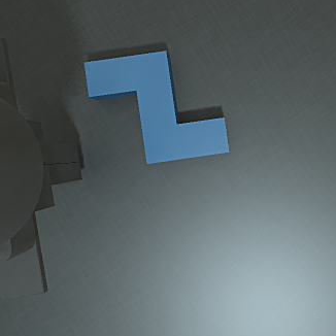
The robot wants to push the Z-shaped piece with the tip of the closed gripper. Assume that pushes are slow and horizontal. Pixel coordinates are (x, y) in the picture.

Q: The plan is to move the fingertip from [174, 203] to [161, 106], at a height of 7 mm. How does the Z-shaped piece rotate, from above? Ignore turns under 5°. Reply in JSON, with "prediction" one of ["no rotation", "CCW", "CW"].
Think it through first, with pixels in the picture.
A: In the picture, it goes mostly up.
The center of mass is at [158, 108].
The push's line passes through the center of mass.
Pushing up, through the center of mass, slides it with almost no turn.
Answer: {"prediction": "no rotation"}
